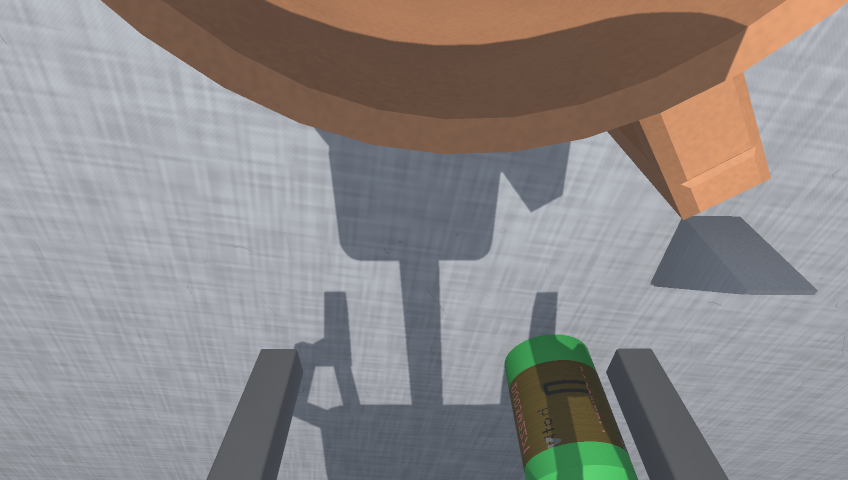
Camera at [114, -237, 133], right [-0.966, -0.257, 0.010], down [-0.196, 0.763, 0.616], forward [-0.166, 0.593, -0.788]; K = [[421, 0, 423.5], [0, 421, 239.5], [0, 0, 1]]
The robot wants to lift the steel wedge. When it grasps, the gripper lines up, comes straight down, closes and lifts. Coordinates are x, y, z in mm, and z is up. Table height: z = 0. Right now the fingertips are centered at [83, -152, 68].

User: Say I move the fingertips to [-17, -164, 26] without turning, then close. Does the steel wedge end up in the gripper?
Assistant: Yes.
